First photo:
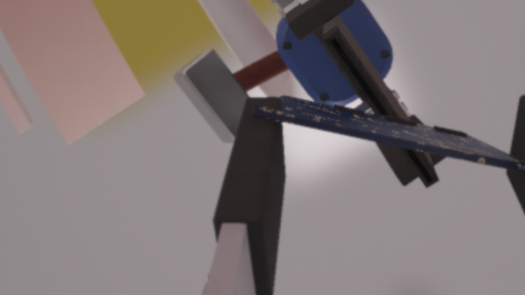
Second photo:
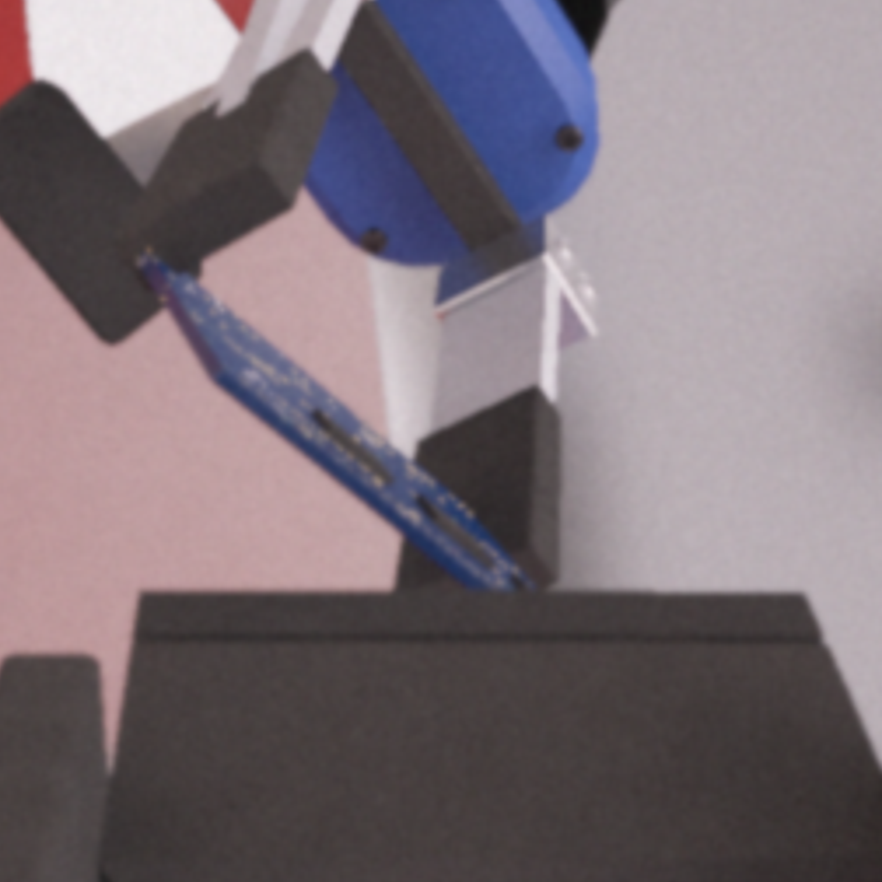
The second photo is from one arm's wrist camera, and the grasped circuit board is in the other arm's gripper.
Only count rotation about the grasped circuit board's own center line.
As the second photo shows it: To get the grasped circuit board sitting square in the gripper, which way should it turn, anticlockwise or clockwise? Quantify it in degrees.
Clockwise, 13 degrees
